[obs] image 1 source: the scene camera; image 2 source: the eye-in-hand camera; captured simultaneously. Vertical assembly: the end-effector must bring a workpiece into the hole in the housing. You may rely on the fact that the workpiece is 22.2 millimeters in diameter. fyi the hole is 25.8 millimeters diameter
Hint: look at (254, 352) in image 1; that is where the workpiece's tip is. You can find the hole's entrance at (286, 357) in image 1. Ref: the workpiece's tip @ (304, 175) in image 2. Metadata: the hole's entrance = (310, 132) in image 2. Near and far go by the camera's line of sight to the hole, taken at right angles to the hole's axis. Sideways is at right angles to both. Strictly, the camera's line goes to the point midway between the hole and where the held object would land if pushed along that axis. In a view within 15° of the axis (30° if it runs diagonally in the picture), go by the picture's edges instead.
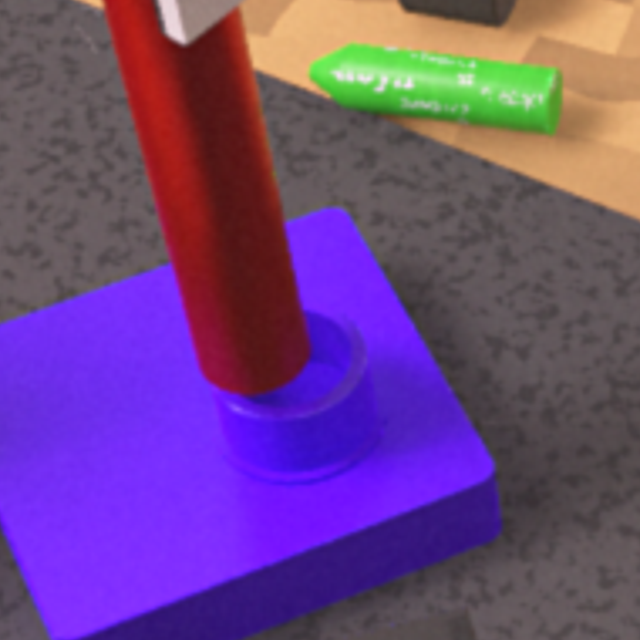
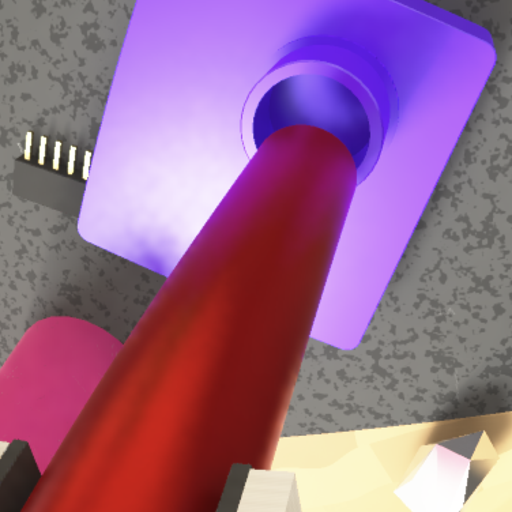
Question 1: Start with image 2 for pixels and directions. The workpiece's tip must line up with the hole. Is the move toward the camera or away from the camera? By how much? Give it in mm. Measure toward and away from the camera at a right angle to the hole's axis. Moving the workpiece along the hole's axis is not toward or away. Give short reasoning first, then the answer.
Image 2: tip at (304, 175), hole at (310, 132)
Image 1: tip at (254, 352), hole at (286, 357)
Let g be the gap along the axis, d the offset away from image 2's camera, and s the offset to the right in image 2
s ≈ 3.2 mm
In image 2 it looks 8.4 mm out along the axis: 0.36 g + 0.93 d - 0.03 s = 8.4
In image 1 it looks 2.2 mm out along the axis: 0.68 g - 0.08 d - 0.73 s = 2.2
Solving: g = 7.4 mm, d = 6.3 mm
Answer: Toward, 6.3 mm
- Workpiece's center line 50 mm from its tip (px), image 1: (209, 162)
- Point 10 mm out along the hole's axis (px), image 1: (279, 322)
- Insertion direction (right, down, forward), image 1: [0.02, 0.57, 0.82]
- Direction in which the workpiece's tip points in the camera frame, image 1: [0.02, 0.57, 0.82]
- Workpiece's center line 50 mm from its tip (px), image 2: (243, 298)
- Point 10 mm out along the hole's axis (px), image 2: (301, 147)
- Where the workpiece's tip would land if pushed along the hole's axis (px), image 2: (310, 163)
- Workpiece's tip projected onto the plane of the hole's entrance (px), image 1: (260, 377)

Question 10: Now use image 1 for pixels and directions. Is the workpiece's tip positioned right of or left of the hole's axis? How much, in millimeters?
Left, 6.0 mm

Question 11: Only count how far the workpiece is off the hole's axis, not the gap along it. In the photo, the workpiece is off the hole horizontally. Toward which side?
The left side
